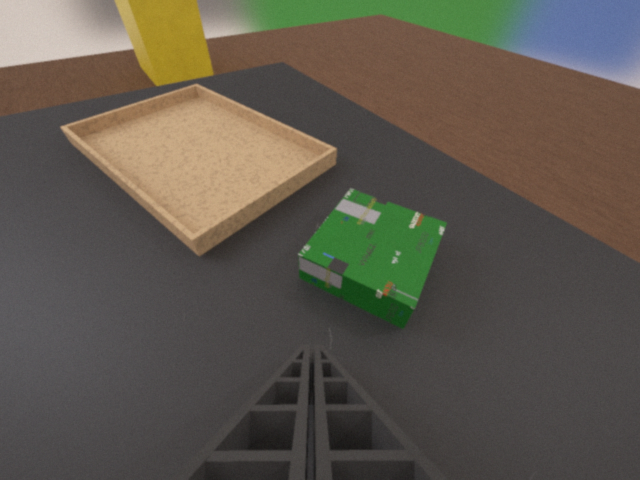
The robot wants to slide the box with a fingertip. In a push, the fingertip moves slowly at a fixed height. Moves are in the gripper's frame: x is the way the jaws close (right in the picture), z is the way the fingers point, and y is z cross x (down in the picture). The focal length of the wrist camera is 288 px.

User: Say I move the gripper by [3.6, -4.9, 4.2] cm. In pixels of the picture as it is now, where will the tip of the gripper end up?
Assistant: [370, 258]

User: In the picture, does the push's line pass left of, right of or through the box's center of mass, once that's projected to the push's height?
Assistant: Through it

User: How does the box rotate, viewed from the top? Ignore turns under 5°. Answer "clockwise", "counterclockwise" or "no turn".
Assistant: no turn
